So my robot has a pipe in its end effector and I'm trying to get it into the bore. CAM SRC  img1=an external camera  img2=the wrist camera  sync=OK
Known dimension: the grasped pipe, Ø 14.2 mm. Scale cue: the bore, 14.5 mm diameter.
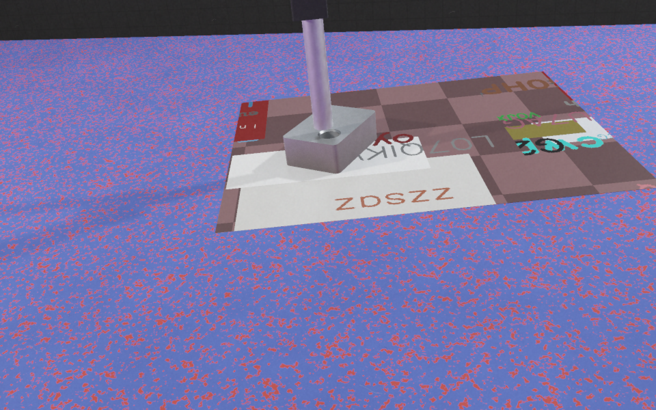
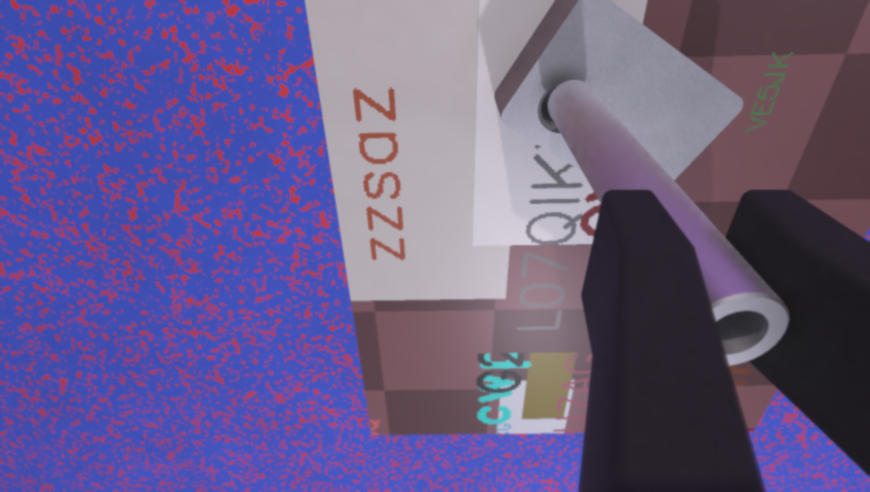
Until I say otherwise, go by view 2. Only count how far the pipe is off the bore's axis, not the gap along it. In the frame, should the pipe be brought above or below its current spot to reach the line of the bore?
Below
